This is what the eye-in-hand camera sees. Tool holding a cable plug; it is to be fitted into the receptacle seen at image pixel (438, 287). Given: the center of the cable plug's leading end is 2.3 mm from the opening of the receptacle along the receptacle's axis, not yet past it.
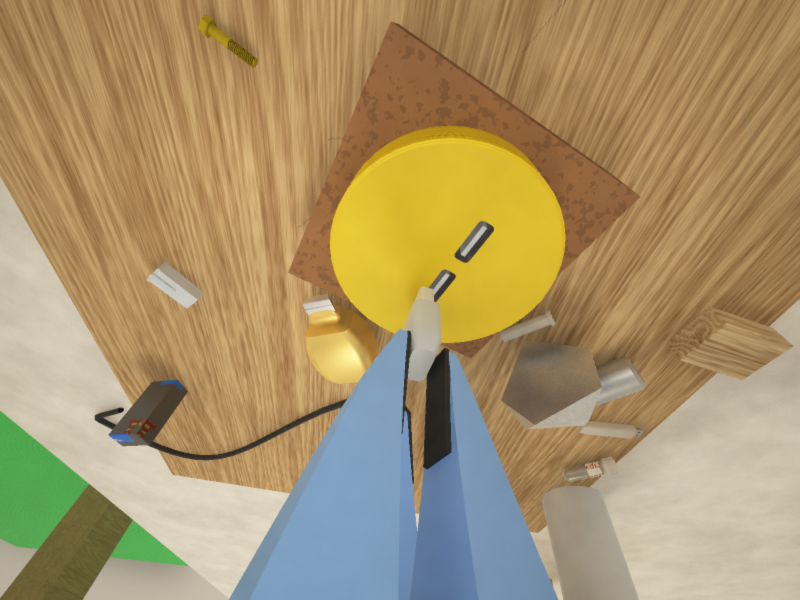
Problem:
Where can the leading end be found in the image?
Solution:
(421, 303)
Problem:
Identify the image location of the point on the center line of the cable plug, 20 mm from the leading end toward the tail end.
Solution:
(420, 334)
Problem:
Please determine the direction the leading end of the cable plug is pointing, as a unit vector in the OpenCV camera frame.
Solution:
[0.07, -0.58, 0.81]
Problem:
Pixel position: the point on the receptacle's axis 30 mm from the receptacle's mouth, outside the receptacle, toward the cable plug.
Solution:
(438, 337)
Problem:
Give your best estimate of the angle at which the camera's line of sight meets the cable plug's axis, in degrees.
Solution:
36
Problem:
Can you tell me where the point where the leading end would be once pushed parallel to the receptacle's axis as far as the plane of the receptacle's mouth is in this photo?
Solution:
(421, 300)
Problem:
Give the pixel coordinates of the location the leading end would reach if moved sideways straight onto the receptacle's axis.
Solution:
(438, 290)
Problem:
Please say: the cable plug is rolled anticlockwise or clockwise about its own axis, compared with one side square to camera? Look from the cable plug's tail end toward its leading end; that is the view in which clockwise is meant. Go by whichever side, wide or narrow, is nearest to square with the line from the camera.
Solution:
clockwise
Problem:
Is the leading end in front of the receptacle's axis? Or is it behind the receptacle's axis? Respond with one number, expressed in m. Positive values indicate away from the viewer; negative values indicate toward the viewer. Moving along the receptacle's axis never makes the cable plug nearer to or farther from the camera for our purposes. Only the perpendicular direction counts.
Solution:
0.0071
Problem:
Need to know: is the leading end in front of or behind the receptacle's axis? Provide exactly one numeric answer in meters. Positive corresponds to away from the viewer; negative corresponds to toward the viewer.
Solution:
0.0071
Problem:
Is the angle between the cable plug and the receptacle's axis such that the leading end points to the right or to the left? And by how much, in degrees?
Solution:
1° left
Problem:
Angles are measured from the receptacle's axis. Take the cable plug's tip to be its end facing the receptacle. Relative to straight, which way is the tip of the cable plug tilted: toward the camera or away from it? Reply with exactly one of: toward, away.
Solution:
away
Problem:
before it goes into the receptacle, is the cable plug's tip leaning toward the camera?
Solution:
no
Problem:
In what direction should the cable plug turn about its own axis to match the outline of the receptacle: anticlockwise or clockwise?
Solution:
clockwise
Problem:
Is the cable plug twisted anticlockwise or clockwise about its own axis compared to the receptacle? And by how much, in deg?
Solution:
13° anticlockwise
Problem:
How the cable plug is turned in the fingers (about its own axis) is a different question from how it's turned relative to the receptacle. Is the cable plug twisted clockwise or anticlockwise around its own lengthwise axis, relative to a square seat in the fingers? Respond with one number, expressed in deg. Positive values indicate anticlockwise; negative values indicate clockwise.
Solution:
13
